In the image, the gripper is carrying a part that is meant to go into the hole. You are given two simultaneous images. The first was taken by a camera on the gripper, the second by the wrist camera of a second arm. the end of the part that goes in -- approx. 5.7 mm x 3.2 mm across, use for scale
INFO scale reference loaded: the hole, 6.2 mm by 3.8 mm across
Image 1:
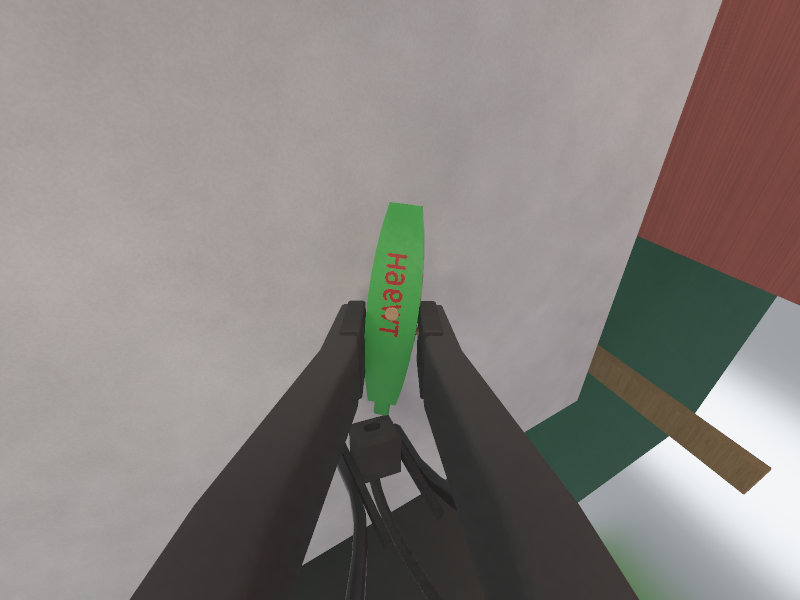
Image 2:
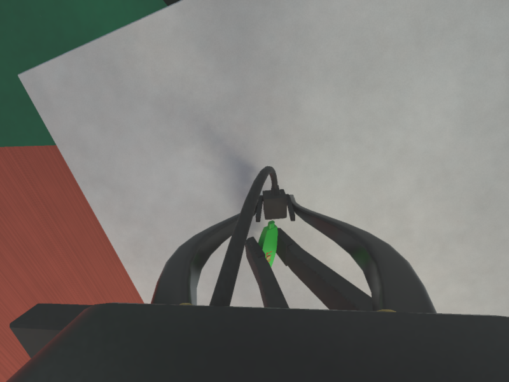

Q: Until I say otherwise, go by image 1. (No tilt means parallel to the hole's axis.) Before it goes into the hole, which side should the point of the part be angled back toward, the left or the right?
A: It should be angled back toward the right.
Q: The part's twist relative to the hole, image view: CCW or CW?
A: CW
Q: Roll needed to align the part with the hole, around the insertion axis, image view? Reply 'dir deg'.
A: ccw 30
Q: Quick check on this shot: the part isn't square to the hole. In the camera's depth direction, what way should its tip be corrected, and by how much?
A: Away from the camera, 8°
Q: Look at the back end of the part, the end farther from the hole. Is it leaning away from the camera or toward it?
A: Away
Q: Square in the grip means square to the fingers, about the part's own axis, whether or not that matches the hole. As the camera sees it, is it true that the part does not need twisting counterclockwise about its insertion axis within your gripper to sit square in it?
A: No
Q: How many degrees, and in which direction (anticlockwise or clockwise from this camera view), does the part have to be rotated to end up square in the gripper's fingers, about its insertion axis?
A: 8°, anticlockwise
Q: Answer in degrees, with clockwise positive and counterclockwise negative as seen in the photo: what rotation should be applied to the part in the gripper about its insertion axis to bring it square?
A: -8°
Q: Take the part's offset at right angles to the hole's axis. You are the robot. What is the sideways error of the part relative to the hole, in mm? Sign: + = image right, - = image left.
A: +3 mm
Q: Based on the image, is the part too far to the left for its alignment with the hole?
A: No
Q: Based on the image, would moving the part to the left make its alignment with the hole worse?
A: No
